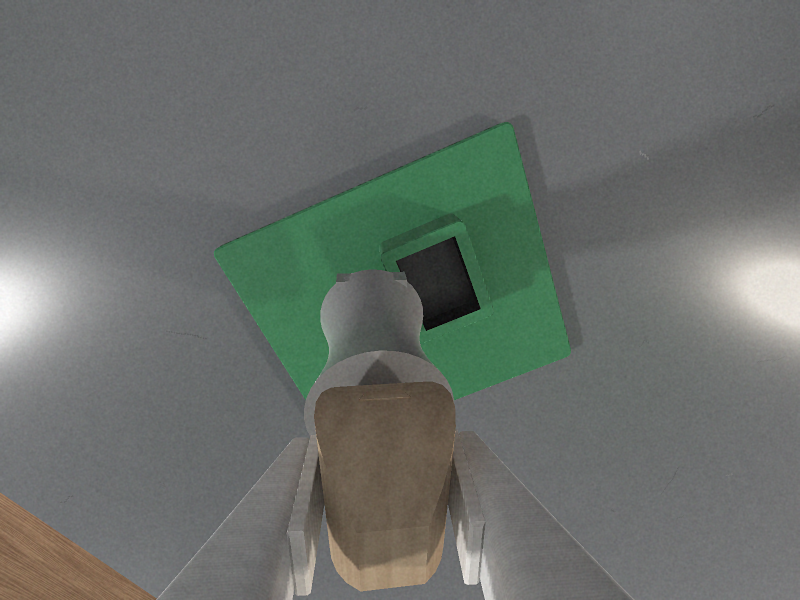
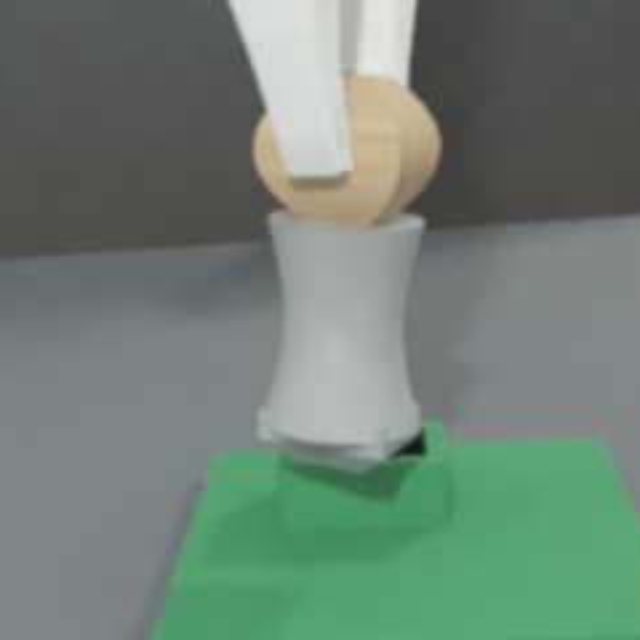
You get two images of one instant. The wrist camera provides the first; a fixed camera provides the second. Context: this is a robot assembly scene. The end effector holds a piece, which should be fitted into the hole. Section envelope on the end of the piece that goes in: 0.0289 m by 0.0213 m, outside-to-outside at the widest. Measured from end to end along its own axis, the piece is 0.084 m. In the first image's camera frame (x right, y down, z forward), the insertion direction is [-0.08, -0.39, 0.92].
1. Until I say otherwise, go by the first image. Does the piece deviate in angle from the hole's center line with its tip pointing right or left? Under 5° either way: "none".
none
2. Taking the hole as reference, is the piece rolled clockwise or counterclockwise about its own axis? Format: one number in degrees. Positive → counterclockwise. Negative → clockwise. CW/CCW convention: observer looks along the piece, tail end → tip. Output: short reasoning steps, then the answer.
Across its tip, its midline runs from (354, 306) to (388, 305)
Matched to the hole, that would run from (356, 312) to (386, 299)
So it's rolled about 23° clockwise
So: -23
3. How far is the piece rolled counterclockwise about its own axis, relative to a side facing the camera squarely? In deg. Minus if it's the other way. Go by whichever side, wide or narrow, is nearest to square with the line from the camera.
-3
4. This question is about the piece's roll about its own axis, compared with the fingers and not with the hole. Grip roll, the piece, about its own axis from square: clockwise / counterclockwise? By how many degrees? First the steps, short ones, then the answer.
Across its tip, its midline runs from (354, 306) to (388, 305)
Square in the fingers, that would run from (354, 306) to (388, 305)
So it's rolled about 0°
So: 0°
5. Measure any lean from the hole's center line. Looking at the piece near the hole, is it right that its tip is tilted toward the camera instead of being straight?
Yes
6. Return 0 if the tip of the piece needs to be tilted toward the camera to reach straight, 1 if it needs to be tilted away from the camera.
1
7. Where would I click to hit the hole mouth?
(439, 285)
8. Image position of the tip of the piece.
(371, 305)
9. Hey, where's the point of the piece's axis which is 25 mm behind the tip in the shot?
(374, 345)
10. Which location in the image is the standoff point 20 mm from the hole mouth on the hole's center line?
(450, 308)
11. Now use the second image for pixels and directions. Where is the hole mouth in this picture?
(362, 443)
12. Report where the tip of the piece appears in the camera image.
(339, 459)
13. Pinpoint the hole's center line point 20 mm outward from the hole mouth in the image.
(358, 359)
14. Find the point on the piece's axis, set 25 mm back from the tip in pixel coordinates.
(342, 347)
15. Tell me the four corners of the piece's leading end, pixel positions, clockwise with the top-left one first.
(295, 461), (317, 446), (382, 458), (361, 473)
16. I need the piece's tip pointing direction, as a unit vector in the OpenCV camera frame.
[-0.02, 1.00, 0.09]
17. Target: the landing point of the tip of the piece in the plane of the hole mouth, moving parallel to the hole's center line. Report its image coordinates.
(340, 478)
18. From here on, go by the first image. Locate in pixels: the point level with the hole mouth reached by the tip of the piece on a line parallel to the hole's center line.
(371, 301)
